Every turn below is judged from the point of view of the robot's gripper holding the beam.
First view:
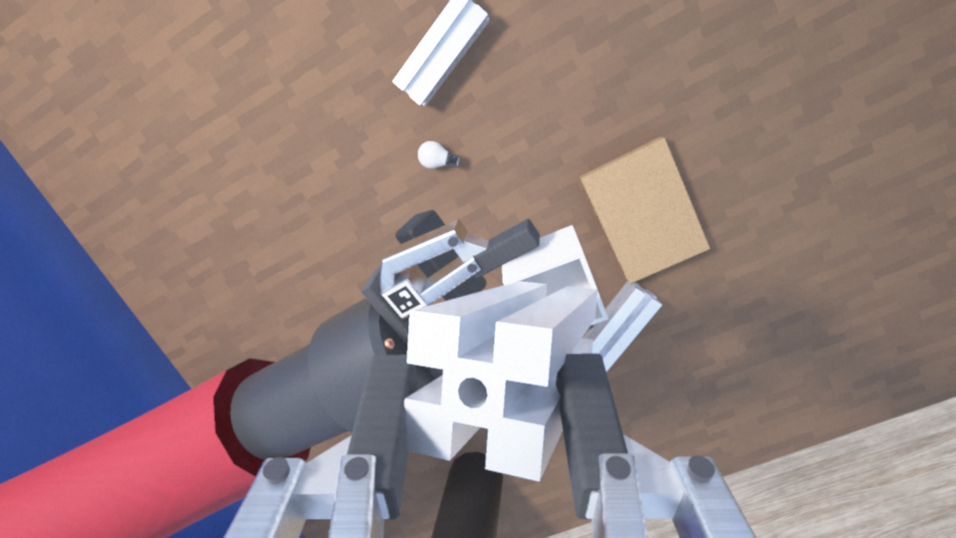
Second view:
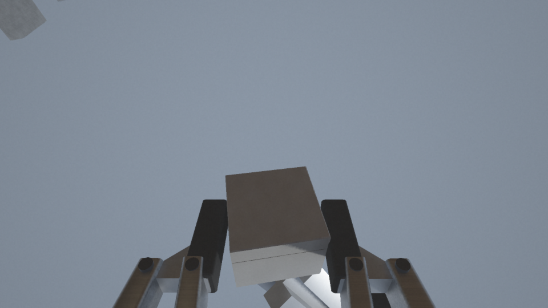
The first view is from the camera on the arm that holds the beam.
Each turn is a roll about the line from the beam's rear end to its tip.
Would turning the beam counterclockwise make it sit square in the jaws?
yes
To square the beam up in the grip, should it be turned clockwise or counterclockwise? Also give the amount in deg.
counterclockwise, 5°
